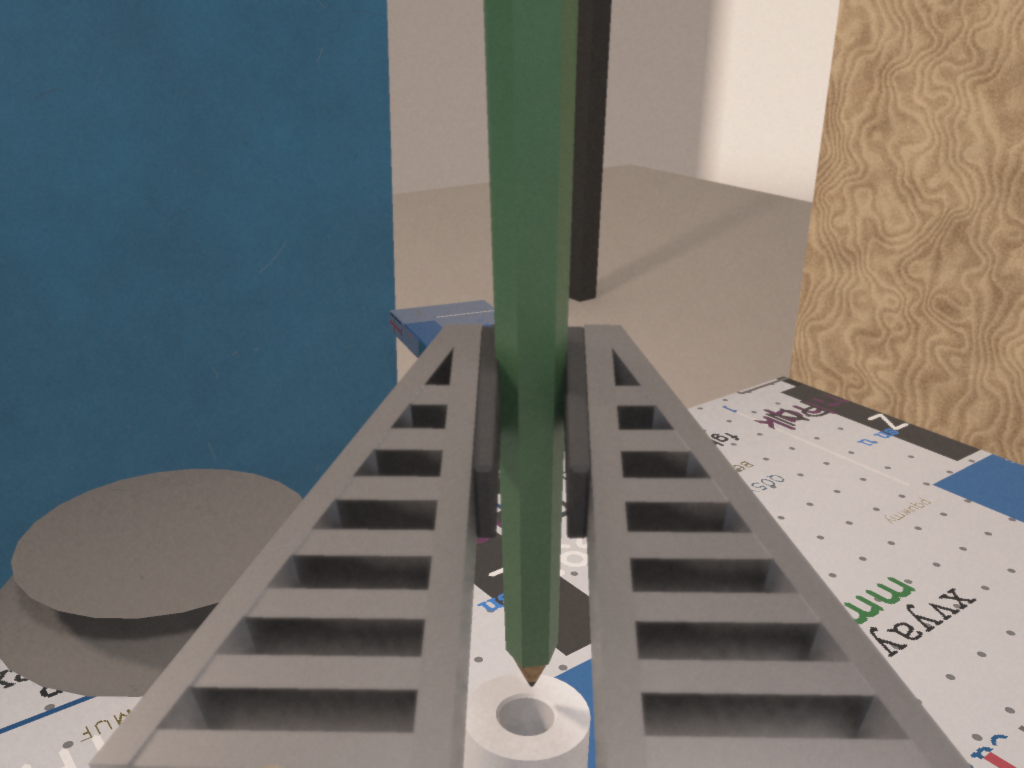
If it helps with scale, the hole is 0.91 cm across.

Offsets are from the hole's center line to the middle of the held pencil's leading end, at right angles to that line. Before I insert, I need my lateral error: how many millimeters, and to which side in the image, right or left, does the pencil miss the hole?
0.7 mm, right

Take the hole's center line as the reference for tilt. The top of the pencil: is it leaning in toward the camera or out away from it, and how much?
In toward the camera, 21 degrees

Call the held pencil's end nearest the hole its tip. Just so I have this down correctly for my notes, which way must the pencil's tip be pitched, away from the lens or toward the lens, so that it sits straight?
Toward

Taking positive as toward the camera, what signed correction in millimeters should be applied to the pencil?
+2.8 mm

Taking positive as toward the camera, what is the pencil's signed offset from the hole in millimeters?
-2.8 mm

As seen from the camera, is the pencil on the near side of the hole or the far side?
far
